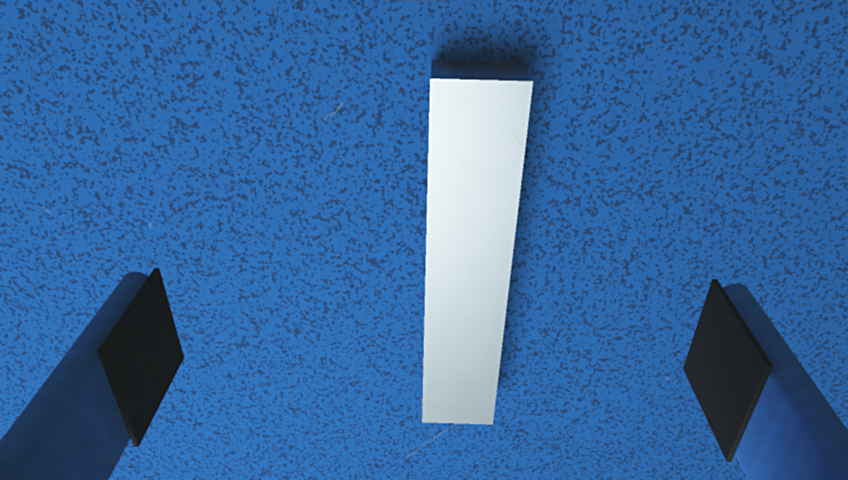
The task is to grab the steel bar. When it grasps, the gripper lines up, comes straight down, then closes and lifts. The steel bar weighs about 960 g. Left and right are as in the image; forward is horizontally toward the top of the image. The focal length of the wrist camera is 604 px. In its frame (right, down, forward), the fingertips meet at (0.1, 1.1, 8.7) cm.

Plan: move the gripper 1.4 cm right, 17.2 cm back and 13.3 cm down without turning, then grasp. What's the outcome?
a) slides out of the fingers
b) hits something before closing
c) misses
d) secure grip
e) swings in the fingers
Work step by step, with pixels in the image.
Open fingertips: (385, 414) and (541, 418)
Their height above the table: 1.7 cm
Way in: clear.
The fingers overlap it by 0.5 cm from their tips.
Width at the pads: 3.3 cm
Once gripped, the pads press on it head-on.
Weight: about 960 g
Center of mass: (466, 267), 8.0 cm horizontally from the middle of where it's gripped
That's more twist than the pads can resist.
Answer: e

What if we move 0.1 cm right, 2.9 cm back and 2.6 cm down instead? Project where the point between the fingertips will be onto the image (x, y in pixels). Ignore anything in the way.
(435, 344)

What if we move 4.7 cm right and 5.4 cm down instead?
(650, 160)

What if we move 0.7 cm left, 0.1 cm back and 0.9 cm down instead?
(389, 288)

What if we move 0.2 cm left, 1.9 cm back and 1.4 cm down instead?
(422, 349)
